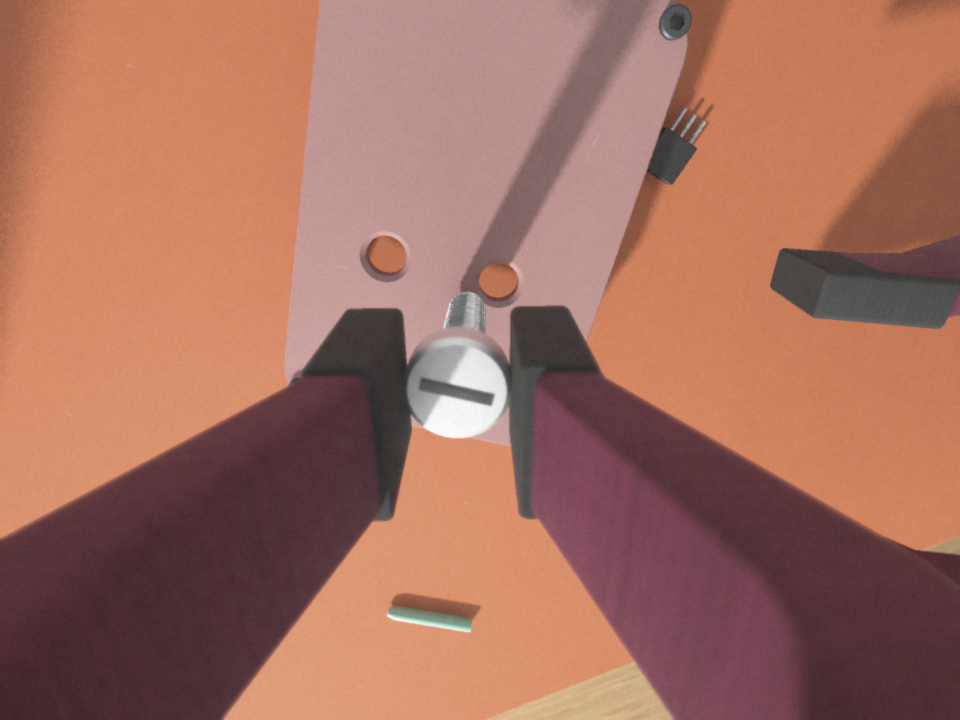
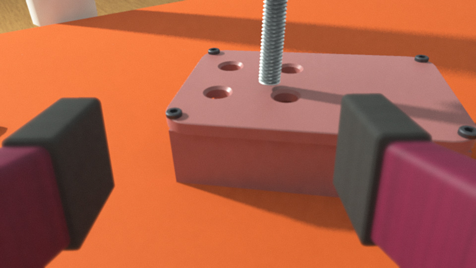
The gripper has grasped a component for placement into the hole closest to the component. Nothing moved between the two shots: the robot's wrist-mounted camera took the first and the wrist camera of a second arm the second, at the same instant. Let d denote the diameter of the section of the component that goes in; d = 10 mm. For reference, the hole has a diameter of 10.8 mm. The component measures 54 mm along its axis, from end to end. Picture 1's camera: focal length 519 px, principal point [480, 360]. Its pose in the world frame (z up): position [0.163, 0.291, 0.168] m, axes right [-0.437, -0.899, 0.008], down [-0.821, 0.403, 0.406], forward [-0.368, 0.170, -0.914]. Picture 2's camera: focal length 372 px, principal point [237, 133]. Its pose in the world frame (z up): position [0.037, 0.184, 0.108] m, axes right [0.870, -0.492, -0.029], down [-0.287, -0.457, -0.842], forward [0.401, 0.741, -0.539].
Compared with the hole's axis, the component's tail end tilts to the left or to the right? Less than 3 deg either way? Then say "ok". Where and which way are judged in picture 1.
ok

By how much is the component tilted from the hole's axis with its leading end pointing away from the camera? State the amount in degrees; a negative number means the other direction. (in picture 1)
3

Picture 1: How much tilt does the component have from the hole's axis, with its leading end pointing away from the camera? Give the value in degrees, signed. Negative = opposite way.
3

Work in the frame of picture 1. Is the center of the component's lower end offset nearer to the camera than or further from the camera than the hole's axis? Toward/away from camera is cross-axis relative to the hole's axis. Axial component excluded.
Further

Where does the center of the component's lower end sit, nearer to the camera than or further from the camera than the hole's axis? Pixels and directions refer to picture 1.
Further
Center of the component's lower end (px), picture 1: [467, 309]
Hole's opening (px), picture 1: [498, 283]
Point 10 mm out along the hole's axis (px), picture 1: [500, 294]
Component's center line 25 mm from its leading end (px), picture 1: [463, 338]
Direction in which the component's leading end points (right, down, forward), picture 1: [0.01, -0.35, 0.94]
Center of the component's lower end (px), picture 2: [269, 81]
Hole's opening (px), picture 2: [285, 95]
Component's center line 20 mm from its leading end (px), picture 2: [272, 38]
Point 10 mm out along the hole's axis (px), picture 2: [286, 74]
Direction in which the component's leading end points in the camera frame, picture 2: [-0.03, 0.85, 0.52]
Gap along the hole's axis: 3.1 mm
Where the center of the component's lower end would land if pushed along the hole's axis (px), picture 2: [269, 88]
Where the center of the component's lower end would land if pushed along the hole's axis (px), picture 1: [467, 305]
